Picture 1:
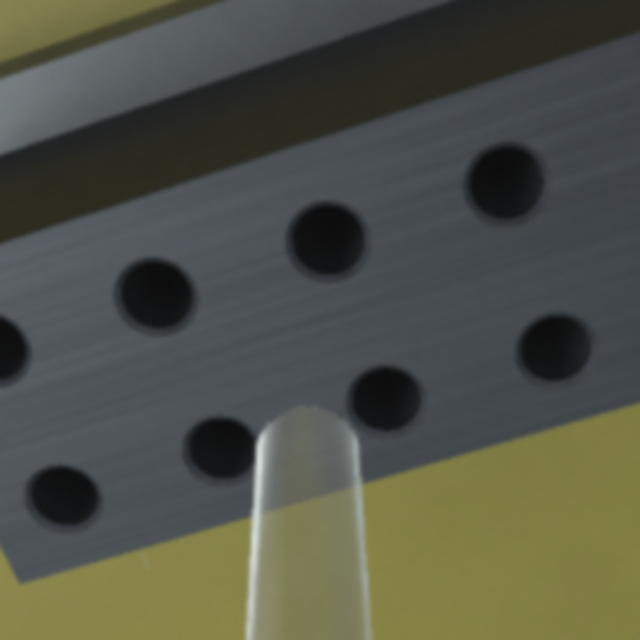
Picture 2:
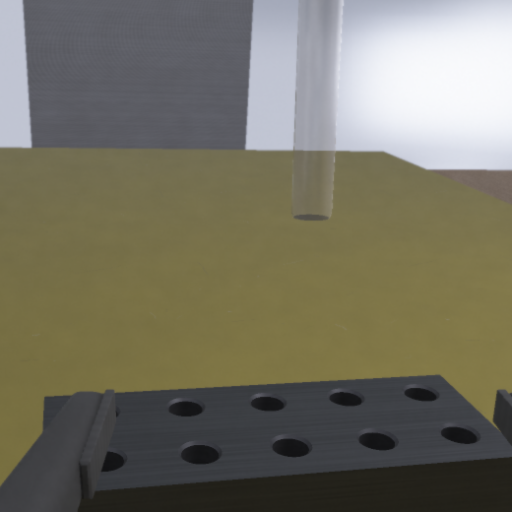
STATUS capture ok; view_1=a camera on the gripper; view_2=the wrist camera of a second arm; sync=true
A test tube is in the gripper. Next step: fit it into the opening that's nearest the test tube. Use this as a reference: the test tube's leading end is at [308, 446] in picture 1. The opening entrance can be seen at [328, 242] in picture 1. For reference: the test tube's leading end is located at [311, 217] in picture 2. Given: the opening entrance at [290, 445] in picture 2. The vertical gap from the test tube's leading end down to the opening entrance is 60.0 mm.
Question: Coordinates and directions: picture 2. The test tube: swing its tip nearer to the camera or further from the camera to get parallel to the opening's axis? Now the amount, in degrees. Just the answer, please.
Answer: further, 3°
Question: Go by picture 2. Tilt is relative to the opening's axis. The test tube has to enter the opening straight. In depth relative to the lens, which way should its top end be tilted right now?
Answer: Toward the lens
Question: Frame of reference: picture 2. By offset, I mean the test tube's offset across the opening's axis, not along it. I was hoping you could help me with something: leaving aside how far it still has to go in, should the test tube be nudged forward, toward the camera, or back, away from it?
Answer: back
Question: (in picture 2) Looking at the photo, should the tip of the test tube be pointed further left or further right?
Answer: It should be pointed further left.
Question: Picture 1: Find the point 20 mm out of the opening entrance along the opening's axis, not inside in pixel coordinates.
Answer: [323, 298]
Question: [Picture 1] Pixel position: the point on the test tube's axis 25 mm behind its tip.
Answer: [308, 617]
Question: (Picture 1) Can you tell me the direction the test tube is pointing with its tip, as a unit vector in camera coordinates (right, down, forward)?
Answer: [-0.04, -0.50, 0.86]
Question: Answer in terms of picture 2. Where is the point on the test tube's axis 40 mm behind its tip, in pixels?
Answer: [319, 23]
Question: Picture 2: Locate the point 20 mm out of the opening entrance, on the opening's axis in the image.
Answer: [297, 375]
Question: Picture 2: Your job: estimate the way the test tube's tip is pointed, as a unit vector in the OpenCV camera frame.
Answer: [0.00, 0.94, 0.33]
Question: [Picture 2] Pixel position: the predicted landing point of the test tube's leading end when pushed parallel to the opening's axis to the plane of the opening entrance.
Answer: [290, 447]
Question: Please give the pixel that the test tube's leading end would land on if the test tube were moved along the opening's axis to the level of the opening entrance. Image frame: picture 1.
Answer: [328, 233]
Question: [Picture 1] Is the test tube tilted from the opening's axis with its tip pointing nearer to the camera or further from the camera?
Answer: nearer
